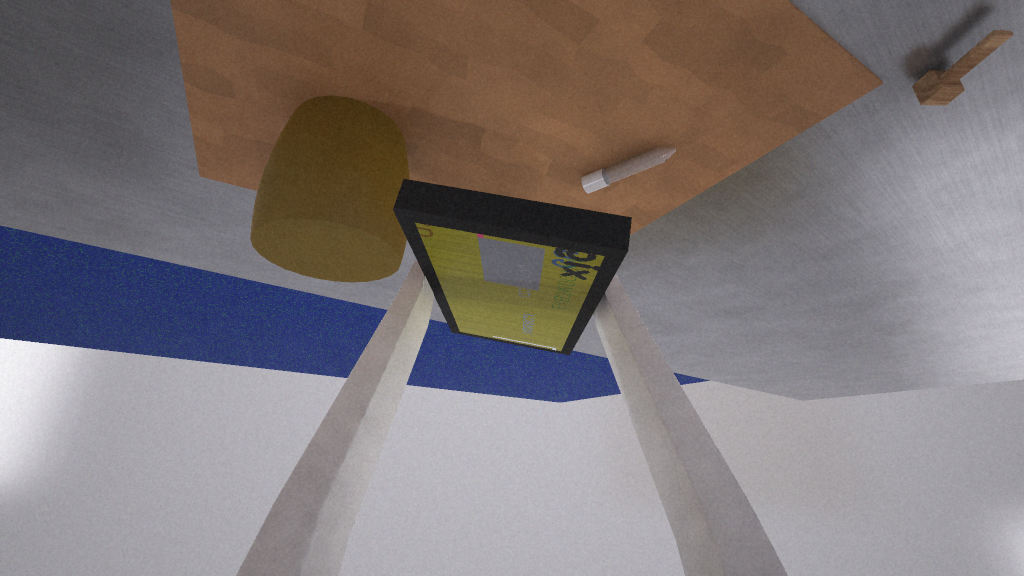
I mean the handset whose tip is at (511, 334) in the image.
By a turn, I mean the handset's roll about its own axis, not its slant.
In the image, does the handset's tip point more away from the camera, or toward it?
Away
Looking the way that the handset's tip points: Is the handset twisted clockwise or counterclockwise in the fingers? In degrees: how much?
Clockwise, 11°
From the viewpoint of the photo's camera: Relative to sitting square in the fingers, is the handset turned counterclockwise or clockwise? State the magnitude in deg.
Clockwise, 11°
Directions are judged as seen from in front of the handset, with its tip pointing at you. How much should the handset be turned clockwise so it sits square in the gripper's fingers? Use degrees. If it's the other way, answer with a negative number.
11
